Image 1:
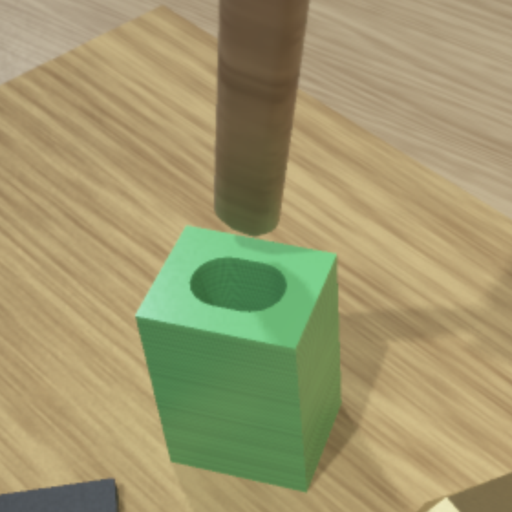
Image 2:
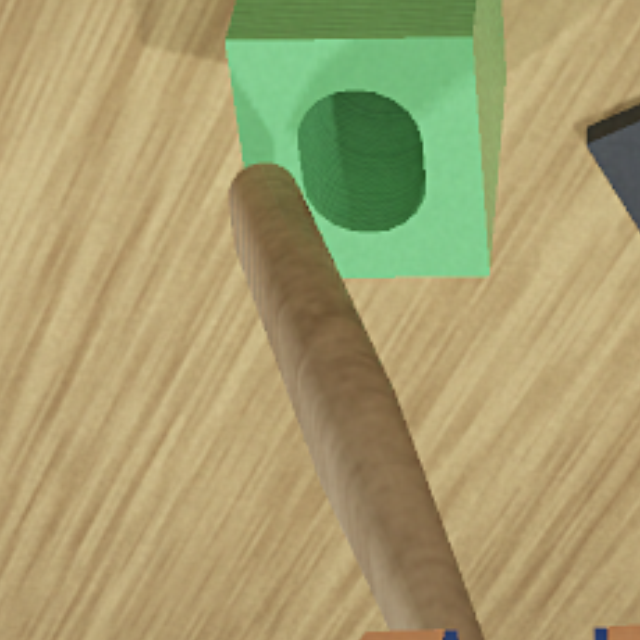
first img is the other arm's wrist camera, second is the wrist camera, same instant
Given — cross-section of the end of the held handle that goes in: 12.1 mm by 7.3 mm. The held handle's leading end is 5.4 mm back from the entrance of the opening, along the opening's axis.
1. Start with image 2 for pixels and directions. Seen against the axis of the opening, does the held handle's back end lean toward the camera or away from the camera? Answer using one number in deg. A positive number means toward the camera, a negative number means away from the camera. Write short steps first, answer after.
Leading end at [261, 205]
50 mm back along its center line: [341, 398]
If it were straight, that would be at [188, 530]
The difference has a component of 131.0 px toward the camera
At about 8.73 px/mm, that's 131.0 / 8.73 = 15.0 mm
Its back end leans asin(15.0 / 50) = 17° that way, so its leading end points away from the camera
Final answer: 17
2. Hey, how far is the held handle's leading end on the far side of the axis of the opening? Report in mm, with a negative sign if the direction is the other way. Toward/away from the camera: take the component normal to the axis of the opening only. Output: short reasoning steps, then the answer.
Image 2: leading end at [261, 205], opening at [362, 163]
Image 1: leading end at [246, 223], opening at [238, 284]
Let g be the gap along the axis, d the offset away from image 2's camera, and s the offset to the right in image 2
s ≈ -9.3 mm
In image 2 it looks 6.2 mm out along the axis: 0.56 g + 0.83 d + 0.03 s = 6.2
In image 1 it looks 2.8 mm across the axis (right is positive): -0.77 d - 0.64 s = 2.8
Solving: g = 5.5 mm, d = 4.1 mm
Final answer: 4.1
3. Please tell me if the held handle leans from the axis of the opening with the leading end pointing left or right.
left
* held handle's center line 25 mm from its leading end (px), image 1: [252, 142]
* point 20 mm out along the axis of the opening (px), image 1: [226, 193]
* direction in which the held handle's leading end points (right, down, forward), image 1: [-0.15, 0.26, 0.95]
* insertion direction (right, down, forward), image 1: [0.00, 0.58, 0.82]
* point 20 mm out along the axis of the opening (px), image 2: [343, 274]
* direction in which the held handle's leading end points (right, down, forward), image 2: [-0.28, -0.39, 0.87]
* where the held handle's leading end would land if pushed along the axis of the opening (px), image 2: [268, 176]
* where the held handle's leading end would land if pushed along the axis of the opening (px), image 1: [248, 246]
